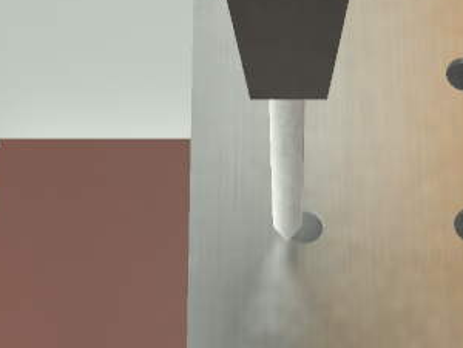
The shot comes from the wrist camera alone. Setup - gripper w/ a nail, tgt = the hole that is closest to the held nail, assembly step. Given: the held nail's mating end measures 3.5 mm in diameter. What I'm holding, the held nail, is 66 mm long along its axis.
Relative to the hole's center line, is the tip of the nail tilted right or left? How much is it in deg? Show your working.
Tip at [287, 238]
30 mm back along its center line: [287, 124]
If it were straight, that would be at [286, 126]
The difference has a component of 1.3 px right
At about 9.8 px/mm, that's 1.3 / 9.8 = 0.1 mm
Its tail end leans asin(0.1 / 30) = 0° that way
Answer: 0°

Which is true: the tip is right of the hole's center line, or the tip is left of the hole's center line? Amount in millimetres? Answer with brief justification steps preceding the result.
Tip at [287, 238], hole at [304, 225]
Gap along the axis ≈ 0.2 mm
Pushed straight in, it lands at [287, 238]
Its miss has a component of 16.6 px left
Scale that way ≈ 7.89 px/mm
Offset = 16.6 / 7.89 = 2.1 mm
Answer: left, 2.1 mm

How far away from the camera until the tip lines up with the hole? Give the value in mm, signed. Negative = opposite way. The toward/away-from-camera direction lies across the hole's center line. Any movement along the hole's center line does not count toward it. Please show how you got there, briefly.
Tip at [287, 238], hole at [304, 225]
Gap along the axis ≈ 0.2 mm
Pushed straight in, it lands at [287, 238]
Its miss has a component of 13.9 px closer to the camera
Scale that way ≈ 7.33 px/mm
Offset = 13.9 / 7.33 = 1.9 mm
Answer: +1.9

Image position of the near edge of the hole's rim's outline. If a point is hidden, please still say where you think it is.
[304, 243]

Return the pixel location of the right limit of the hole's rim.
[323, 225]

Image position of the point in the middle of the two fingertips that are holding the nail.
[288, 9]

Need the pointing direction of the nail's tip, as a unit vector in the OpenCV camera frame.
[-0.05, 0.30, 0.95]

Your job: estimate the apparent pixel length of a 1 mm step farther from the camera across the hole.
7.3

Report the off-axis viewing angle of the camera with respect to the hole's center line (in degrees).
23°

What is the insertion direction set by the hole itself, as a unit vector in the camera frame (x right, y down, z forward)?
[-0.05, 0.29, 0.96]
